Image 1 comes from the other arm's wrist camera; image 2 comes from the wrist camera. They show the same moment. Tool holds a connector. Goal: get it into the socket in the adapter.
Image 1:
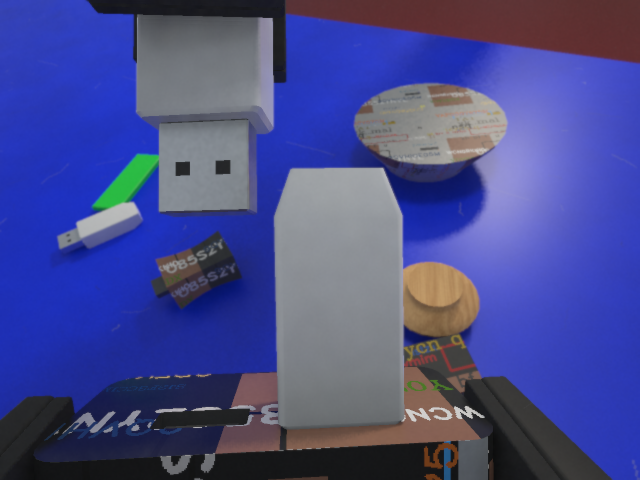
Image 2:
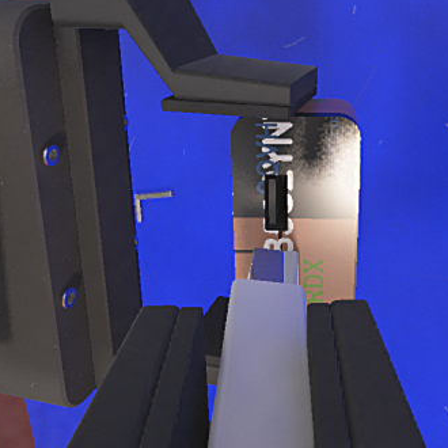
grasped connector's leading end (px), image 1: (209, 214)
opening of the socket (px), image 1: (202, 418)
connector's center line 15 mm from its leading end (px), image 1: (209, 103)
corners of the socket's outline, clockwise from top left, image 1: (161, 412), (250, 408), (246, 424), (148, 429)
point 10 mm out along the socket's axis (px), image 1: (200, 344)
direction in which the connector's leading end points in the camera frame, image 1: [0.02, 1.00, -0.06]
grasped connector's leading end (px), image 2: (263, 283)
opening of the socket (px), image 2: (276, 203)
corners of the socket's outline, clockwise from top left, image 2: (263, 174), (287, 174), (288, 231), (264, 230)
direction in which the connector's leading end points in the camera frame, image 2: [-0.06, -0.27, 0.96]
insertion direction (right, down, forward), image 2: [0.03, -0.26, 0.97]
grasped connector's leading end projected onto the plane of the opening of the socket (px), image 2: (279, 209)
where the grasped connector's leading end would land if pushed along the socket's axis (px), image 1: (214, 415)
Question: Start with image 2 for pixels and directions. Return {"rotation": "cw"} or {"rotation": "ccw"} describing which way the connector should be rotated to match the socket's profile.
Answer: {"rotation": "ccw"}
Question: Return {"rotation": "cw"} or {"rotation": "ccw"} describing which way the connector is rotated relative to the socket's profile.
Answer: {"rotation": "cw"}
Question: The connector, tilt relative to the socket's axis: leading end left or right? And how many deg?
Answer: 5° left
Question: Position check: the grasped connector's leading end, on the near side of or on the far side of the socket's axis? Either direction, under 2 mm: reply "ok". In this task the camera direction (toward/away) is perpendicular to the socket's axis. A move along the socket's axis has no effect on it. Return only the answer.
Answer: ok
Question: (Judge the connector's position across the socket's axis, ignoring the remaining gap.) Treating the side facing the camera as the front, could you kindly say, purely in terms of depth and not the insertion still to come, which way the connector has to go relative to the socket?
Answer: Toward the front
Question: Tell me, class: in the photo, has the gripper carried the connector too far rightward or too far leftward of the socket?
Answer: It has carried it too far rightward.
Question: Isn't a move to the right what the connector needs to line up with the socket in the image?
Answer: No
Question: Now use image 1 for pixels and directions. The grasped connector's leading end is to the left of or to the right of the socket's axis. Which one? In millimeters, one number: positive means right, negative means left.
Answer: +1.5
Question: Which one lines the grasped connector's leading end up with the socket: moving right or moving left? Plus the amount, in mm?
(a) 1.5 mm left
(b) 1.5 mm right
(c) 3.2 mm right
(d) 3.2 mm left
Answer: a
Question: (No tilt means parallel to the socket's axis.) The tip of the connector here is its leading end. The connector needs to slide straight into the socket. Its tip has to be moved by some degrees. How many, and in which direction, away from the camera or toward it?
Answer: 5 degrees, away from the camera.
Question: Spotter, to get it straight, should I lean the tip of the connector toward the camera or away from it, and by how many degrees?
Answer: Away from the camera, 5°
